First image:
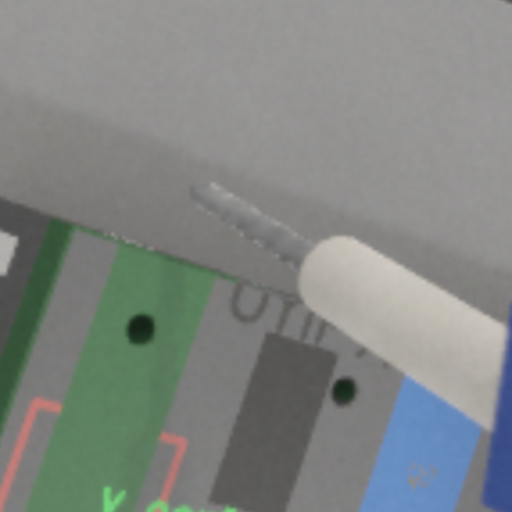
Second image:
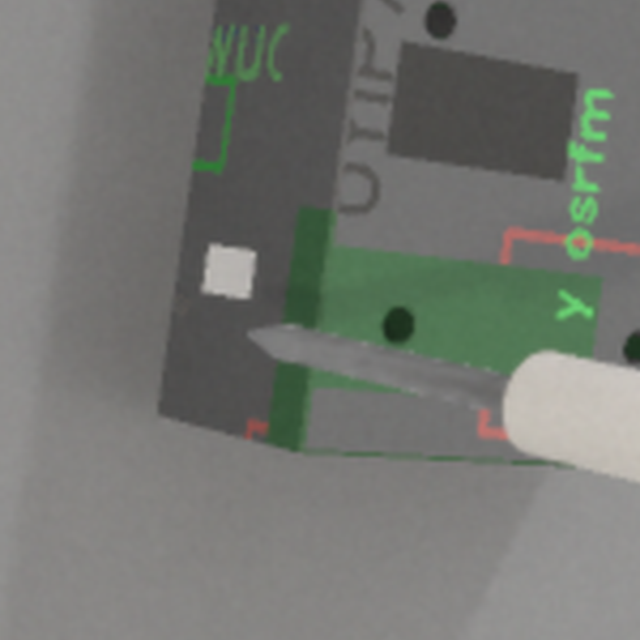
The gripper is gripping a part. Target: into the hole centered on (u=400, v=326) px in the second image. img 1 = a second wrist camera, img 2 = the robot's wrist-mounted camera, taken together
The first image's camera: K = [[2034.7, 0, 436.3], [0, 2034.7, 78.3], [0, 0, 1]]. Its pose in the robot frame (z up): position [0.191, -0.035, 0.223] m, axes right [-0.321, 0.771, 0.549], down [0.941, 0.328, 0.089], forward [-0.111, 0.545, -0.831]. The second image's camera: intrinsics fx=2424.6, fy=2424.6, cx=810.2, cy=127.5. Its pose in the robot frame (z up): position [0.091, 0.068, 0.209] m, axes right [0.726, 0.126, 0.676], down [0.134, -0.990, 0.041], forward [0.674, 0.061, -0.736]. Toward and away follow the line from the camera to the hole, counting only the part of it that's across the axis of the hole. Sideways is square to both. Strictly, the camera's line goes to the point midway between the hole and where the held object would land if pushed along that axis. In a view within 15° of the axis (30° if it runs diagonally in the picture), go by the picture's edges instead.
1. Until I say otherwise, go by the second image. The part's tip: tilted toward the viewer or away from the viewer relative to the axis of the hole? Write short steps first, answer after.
If it were straight, the part would be seen about 30° from end-on
It's seen about 37° from end-on
Its back end leans 37 - 30 = 7° away from the viewer, so its tip points toward the viewer
Answer: toward

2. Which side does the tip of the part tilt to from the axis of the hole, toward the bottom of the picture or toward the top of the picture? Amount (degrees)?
up, 1 degree

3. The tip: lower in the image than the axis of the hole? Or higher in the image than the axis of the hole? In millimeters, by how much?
lower, 2.8 mm

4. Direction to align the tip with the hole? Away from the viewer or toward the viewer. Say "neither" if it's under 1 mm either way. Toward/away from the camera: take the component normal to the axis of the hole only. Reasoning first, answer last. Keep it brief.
The second image: tip at (248, 333), hole at (400, 326)
The first image: tip at (189, 184), hole at (141, 329)
Let g be the gap along the axis, d the offset away from the second image's camera, and s the offset downward in the second image
s ≈ 2.8 mm
In the second image it looks -11.1 mm out along the axis: 0.55 g + 0.83 d - 0.01 s = -11.1
In the first image it looks -14.7 mm across the axis (down is positive): 1.0 d + 0.02 s = -14.7
Solving: g = 2.1 mm, d = -14.8 mm
Answer: away
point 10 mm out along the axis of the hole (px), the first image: (187, 350)
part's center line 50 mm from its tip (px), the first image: (434, 338)
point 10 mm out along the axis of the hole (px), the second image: (470, 338)
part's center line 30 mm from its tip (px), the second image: (513, 396)
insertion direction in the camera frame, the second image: [-0.68, -0.04, 0.74]
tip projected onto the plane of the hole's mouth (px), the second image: (234, 330)
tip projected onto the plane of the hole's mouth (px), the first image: (179, 181)

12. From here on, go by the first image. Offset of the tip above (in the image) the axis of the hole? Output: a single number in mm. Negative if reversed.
+14.9

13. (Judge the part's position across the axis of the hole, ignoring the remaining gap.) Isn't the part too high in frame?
Yes
